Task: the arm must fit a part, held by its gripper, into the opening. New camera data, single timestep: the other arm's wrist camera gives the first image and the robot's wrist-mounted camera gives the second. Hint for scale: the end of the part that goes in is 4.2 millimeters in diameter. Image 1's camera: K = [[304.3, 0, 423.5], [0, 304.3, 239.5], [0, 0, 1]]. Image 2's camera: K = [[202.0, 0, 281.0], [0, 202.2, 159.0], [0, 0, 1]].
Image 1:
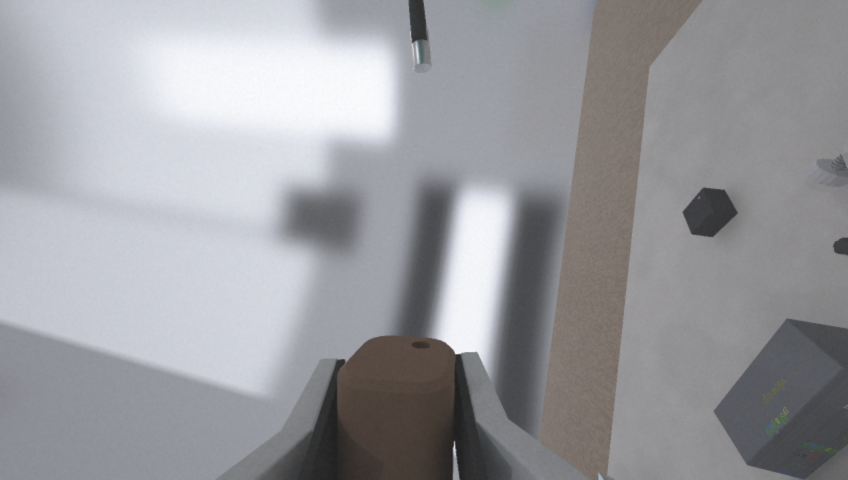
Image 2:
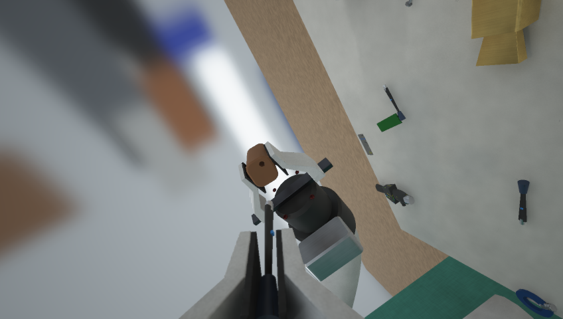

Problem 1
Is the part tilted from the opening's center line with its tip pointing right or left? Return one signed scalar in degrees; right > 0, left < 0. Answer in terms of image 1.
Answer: 7

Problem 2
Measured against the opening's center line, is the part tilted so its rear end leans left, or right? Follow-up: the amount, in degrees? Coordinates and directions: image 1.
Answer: 7° left

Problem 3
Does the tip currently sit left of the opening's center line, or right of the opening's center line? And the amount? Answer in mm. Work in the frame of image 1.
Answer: 0.7 mm left
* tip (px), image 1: (422, 68)
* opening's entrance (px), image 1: (421, 344)
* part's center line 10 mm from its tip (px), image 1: (418, 24)
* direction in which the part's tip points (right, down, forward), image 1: [0.10, 0.99, 0.03]
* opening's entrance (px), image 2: (262, 164)
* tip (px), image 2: (269, 203)
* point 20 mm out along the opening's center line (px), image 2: (263, 172)
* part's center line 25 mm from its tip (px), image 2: (268, 235)
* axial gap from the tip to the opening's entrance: 64.1 mm
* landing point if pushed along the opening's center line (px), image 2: (262, 165)
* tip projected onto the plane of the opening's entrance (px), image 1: (418, 346)

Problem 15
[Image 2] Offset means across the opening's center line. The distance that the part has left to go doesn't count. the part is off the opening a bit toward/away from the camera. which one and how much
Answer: away, 1.5 mm

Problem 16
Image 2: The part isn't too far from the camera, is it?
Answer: Yes, it is.
